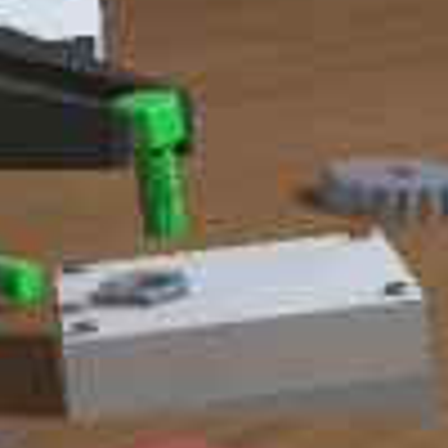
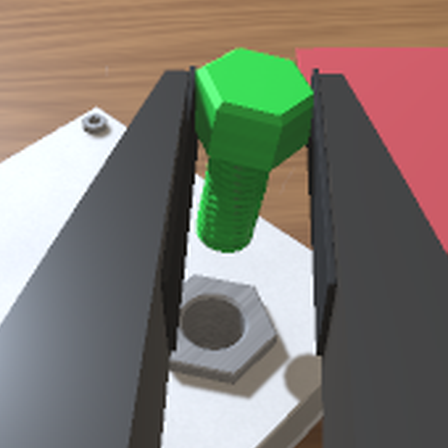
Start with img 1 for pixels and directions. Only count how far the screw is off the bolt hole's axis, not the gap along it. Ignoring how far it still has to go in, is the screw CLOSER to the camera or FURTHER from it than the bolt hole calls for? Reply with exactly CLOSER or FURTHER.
CLOSER

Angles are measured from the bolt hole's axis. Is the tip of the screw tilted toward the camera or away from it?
away

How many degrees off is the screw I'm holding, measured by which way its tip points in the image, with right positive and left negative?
3°

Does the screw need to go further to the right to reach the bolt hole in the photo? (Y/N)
N

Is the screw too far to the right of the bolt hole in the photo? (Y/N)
Y
